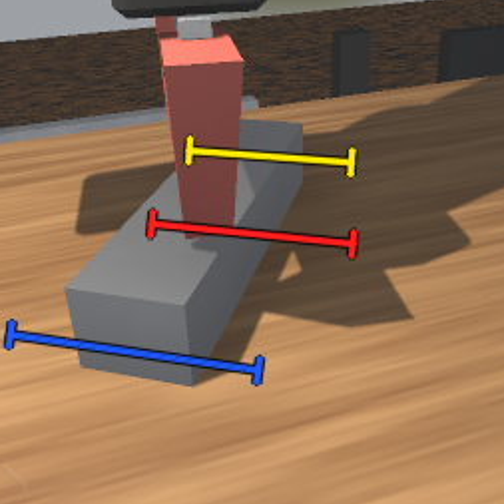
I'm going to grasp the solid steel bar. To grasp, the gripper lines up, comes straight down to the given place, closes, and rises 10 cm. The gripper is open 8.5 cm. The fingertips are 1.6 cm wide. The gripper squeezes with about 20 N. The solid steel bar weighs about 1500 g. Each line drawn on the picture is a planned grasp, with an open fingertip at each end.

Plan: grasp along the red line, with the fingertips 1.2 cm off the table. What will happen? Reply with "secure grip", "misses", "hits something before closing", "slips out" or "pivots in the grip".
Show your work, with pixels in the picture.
Open fingertips: (151, 223) and (352, 243)
Way in: clear.
The fingers overlap it by 2.0 cm from their tips.
Width at the pads: 3.9 cm
Once gripped, the pads press on it head-on.
Weight: about 1500 g
Center of mass: (213, 221), 0.1 cm horizontally from the middle of where it's gripped
The pads can hold that.
Answer: secure grip
